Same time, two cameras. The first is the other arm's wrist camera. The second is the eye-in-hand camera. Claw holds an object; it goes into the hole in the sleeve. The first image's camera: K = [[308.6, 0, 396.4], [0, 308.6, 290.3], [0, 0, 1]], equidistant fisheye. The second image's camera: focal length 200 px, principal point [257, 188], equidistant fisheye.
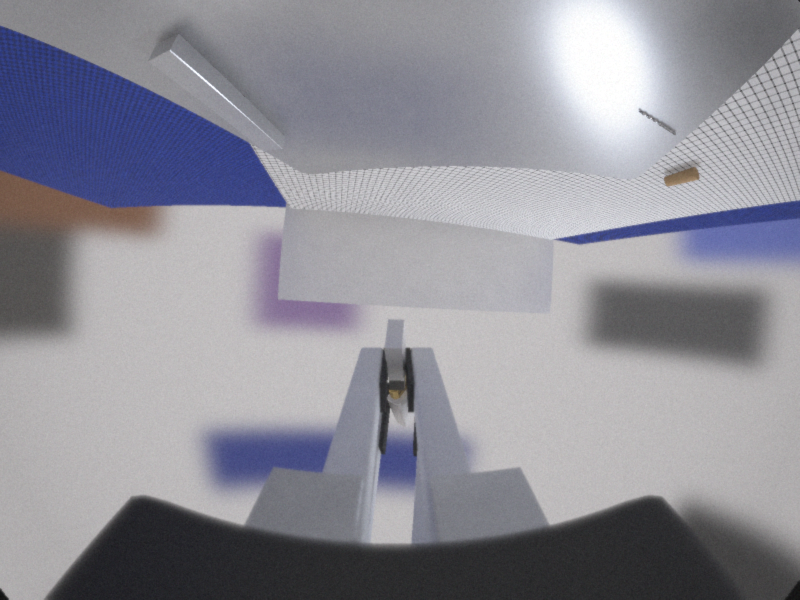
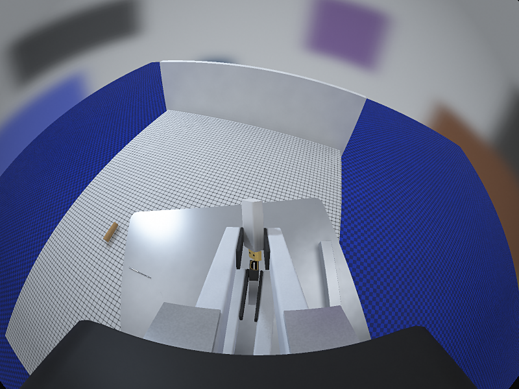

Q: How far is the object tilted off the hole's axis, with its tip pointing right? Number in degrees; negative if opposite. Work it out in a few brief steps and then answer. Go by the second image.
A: Tip at [254, 258]
30 mm back along its center line: [252, 222]
If it were straight, that would be at [256, 223]
The difference has a component of 3.4 px left
At about 1.33 px/mm, that's 3.4 / 1.33 = 2.6 mm
Its back end leans asin(2.6 / 30) = 5° that way, so its tip points right
=> +5
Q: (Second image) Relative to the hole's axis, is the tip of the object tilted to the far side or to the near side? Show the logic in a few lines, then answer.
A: If it were straight, the object would be seen about 61° from end-on
It's seen about 66° from end-on
Its back end leans 66 - 61 = 5° to the far side, so its tip points to the near side
=> near side
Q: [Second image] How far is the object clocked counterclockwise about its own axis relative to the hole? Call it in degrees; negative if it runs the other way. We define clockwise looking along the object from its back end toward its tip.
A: +31
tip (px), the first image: [399, 383]
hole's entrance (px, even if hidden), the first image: [398, 377]
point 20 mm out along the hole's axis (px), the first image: [400, 395]
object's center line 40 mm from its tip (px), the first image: [407, 410]
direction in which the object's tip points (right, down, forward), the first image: [-0.14, -0.70, -0.70]
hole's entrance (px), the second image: [254, 264]
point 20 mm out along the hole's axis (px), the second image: [255, 242]
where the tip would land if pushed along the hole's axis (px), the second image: [254, 264]
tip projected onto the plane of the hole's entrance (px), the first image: [398, 377]
